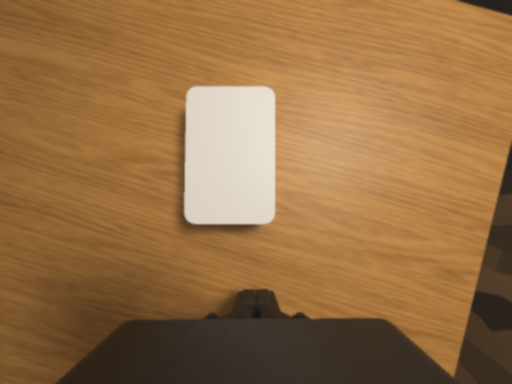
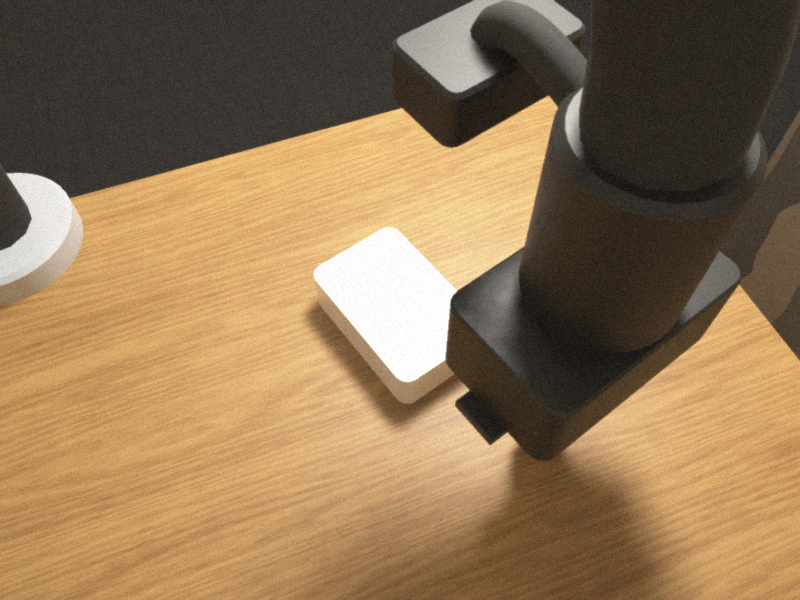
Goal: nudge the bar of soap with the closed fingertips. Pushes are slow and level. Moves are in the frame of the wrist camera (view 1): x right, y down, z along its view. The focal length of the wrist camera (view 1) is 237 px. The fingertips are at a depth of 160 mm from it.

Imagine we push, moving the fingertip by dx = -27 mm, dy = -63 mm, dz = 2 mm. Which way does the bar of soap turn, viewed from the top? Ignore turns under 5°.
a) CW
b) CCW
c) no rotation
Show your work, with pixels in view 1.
The push goes from (255, 301) to (217, 208).
In view 1, it goes mostly up.
The center of mass is at (232, 158).
The push's line passes left of the center of mass.
Pushing up, left of the center of mass, turns it clockwise.
Answer: a
